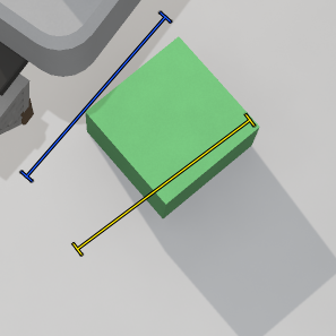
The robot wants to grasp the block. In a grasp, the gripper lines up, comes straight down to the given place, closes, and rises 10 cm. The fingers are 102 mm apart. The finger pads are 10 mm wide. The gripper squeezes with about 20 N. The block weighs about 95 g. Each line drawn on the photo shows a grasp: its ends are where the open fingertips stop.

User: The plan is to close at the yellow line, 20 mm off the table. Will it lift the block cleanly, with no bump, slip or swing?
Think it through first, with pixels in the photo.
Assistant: Open fingertips: [77, 249] and [249, 120]
Way in: clear.
The fingers overlap it by 12 mm from their tips.
Width at the pads: 57 mm
Once gripped, the pads press on it about 5° from head-on.
Weight: about 95 g
Center of mass: [170, 129], 20 mm horizontally from the middle of where it's gripped
The pads can hold that.
Answer: Yes
